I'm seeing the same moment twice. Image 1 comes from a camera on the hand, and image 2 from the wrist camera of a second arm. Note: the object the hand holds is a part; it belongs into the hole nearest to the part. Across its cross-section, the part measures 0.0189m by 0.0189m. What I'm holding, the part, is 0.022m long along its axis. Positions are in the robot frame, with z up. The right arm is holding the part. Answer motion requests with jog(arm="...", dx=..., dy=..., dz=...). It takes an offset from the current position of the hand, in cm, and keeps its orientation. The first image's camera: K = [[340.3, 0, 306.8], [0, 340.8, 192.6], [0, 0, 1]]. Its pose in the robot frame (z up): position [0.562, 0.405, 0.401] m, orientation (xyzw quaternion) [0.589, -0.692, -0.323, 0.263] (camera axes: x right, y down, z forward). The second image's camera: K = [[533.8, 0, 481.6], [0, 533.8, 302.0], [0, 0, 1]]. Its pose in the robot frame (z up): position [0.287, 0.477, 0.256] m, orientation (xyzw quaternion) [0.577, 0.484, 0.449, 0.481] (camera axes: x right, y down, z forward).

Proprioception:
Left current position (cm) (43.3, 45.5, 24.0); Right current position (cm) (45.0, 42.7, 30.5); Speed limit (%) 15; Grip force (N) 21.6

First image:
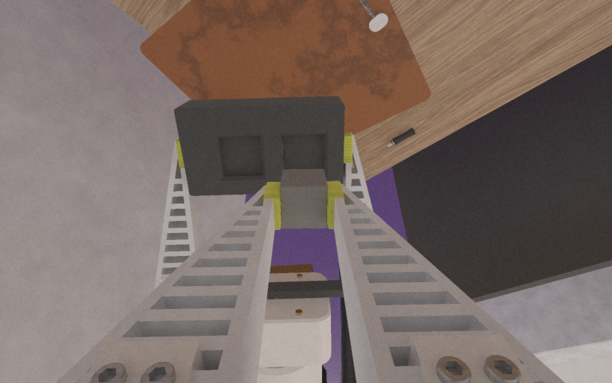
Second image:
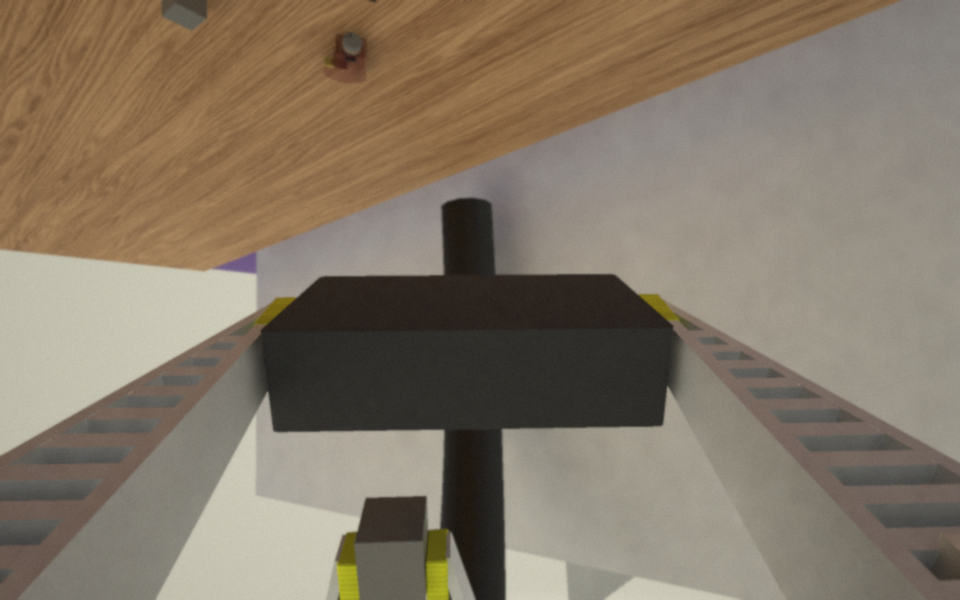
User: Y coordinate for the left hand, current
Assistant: 45.5 cm
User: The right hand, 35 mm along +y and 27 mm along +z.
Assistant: jog(arm="right", dx=0.0, dy=3.5, dz=2.7)
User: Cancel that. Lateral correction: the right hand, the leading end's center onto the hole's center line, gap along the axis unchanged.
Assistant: jog(arm="right", dx=0.2, dy=0.0, dz=-0.1)
